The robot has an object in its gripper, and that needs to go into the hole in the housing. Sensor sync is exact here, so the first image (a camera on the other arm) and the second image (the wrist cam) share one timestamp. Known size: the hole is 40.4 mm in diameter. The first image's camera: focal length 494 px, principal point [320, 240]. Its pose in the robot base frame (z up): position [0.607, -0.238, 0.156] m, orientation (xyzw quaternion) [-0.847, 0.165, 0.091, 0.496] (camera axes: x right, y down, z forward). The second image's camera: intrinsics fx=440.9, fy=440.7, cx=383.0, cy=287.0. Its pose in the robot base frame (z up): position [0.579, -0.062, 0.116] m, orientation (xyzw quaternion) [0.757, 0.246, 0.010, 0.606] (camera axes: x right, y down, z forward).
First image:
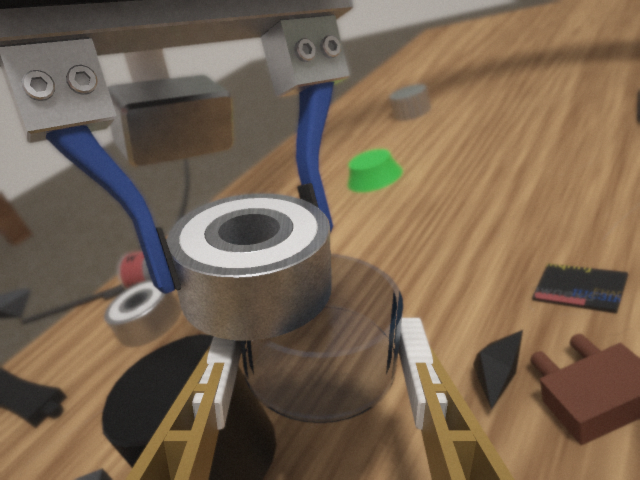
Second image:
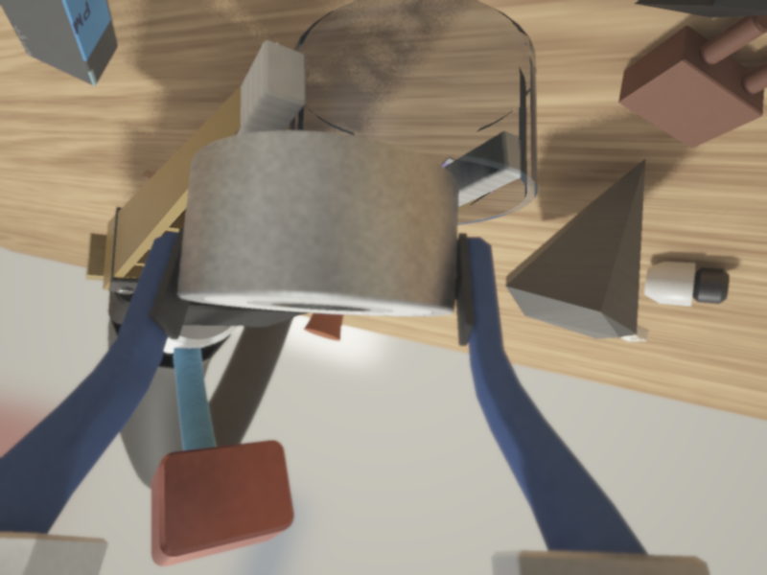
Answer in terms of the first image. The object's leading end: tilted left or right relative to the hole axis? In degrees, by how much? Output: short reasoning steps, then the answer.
Leading end at [256, 288]
10 mm back along its center line: [252, 256]
If it were straight, that would be at [254, 256]
The difference has a component of 1.4 px left
At about 3.95 px/mm, that's 1.4 / 3.95 = 0.4 mm
Its back end leans asin(0.4 / 10) = 2° that way, so its leading end points right
So: 2 deg right

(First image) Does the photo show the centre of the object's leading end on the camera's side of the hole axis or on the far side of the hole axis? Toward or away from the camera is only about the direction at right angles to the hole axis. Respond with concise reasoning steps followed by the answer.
The first image: leading end at [256, 288], hole at [320, 297]
The second image: leading end at [329, 189], hole at [409, 200]
Let g be the gap along the axis, d the offset away from the first image's camera, and s the offset to the right in the first image
s ≈ -16.6 mm
In the first image it looks 2.5 mm out along the axis: 0.79 g + 0.62 d + 0.05 s = 2.5
In the second image it looks -1.5 mm out along the axis: 0.96 g - 0.24 d + 0.15 s = -1.5
Solving: g = 1.8 mm, d = 3.1 mm
So: far side

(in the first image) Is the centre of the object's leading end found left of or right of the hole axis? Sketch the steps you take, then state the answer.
Leading end at [256, 288], hole at [320, 297]
Gap along the axis ≈ 1.8 mm
Pushed straight in, it lands at [257, 293]
Its miss has a component of 62.5 px left
Scale that way ≈ 3.77 px/mm
Offset = 62.5 / 3.77 = 16.6 mm
So: left
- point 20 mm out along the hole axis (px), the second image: [407, 311]
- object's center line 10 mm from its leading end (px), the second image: [325, 253]
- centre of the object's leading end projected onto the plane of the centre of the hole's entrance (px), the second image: [330, 178]

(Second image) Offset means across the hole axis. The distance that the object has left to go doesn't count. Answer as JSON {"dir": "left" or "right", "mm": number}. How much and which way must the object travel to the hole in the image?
{"dir": "right", "mm": 13.3}
